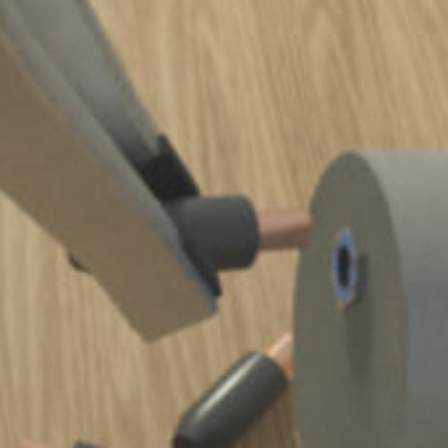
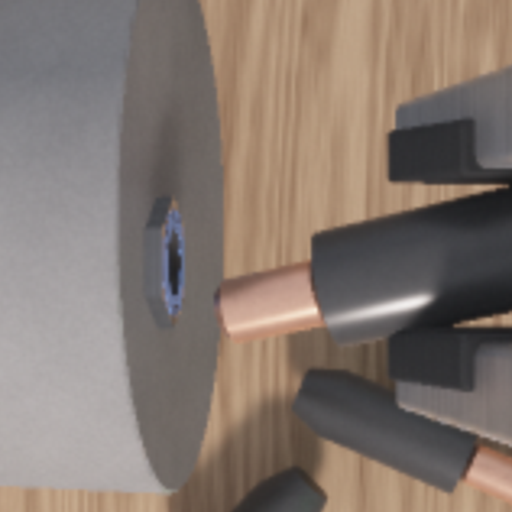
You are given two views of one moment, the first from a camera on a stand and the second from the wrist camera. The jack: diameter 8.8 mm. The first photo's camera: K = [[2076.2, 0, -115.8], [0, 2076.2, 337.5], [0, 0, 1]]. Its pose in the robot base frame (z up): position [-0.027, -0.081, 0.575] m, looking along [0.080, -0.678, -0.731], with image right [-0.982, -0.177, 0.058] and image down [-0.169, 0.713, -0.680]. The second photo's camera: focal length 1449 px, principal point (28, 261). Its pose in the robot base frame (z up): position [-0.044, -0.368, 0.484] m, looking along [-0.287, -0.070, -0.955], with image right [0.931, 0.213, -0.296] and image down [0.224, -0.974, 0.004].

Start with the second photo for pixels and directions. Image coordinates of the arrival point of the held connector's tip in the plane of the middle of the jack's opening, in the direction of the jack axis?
(167, 313)
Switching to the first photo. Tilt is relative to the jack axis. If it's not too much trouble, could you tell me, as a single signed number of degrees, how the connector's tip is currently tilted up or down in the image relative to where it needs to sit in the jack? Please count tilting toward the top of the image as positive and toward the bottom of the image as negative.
+4°
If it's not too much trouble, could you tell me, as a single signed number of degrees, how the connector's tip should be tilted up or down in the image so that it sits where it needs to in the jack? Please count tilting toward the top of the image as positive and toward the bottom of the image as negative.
-4°
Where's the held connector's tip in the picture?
(306, 227)
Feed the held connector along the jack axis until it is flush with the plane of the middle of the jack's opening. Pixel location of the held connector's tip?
(342, 227)
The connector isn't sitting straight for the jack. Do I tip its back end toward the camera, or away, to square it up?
Away
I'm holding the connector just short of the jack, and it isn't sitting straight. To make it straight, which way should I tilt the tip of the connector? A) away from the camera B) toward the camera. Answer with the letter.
B
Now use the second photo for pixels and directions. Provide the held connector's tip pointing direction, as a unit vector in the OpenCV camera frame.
[-0.89, 0.22, 0.40]
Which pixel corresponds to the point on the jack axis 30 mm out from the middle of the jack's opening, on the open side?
(411, 262)
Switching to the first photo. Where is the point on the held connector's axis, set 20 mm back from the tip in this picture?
(213, 234)
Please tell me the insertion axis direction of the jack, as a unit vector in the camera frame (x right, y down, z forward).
[1.00, 0.00, 0.08]
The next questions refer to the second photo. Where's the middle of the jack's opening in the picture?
(174, 262)
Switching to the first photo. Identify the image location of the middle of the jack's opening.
(343, 267)
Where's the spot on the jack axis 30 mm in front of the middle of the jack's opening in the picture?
(190, 266)
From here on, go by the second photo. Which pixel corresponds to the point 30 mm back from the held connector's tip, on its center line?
(461, 260)
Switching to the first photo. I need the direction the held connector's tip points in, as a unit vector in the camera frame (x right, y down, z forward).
[0.95, -0.08, 0.31]
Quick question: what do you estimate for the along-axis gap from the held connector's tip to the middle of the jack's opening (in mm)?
7 mm
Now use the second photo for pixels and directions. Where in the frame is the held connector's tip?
(222, 313)
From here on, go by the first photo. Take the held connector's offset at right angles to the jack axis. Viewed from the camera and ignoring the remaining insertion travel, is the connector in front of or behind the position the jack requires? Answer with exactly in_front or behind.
behind
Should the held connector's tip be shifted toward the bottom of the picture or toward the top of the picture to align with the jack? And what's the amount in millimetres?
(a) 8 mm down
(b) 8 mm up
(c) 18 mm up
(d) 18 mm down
a
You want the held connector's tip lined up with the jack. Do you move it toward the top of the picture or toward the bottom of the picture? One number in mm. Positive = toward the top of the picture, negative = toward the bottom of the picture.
-8
